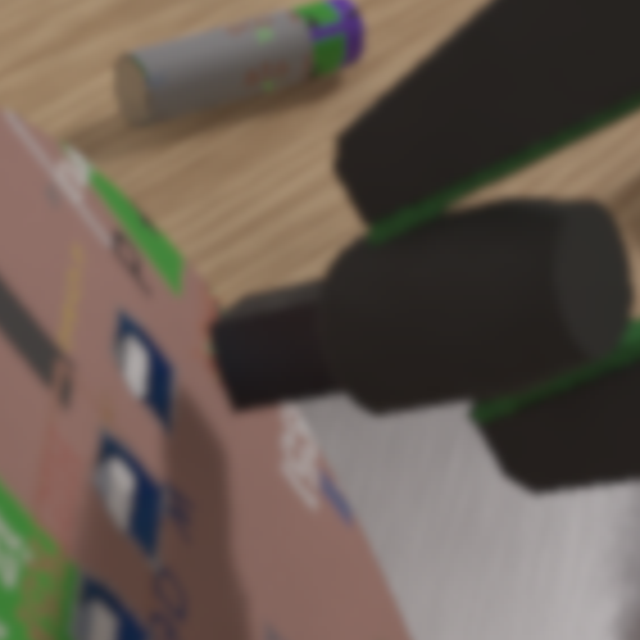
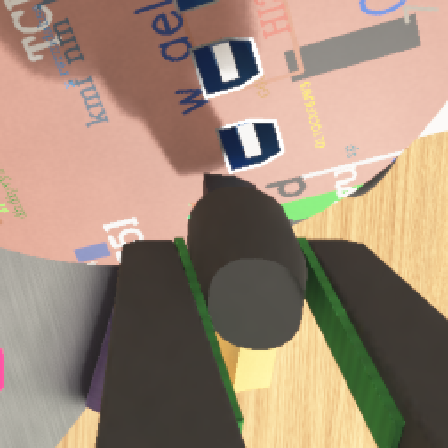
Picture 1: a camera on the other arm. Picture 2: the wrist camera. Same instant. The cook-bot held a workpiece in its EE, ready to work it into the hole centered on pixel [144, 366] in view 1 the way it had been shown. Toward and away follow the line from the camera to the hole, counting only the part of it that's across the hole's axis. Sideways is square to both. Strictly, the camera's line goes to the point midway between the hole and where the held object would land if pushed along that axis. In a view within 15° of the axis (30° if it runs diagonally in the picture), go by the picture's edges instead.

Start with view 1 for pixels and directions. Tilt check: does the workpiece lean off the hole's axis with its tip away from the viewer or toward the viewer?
away

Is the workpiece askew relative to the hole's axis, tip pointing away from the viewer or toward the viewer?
away

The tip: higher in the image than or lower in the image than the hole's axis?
lower

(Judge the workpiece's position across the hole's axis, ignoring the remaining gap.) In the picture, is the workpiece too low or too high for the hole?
It's too low in the picture.

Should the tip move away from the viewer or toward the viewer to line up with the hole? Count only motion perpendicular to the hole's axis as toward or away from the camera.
toward

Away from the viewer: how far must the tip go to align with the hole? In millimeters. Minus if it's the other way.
-7.4

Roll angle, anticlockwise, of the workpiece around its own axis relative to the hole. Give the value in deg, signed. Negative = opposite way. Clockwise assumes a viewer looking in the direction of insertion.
-20
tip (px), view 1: (238,351)
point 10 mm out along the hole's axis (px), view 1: (257,308)
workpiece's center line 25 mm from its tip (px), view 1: (532,290)
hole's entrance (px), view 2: (250,143)
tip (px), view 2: (227,199)
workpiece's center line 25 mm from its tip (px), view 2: (249,284)
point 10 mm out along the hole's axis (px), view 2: (270,189)
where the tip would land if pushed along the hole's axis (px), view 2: (220,178)
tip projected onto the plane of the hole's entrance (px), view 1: (188,377)
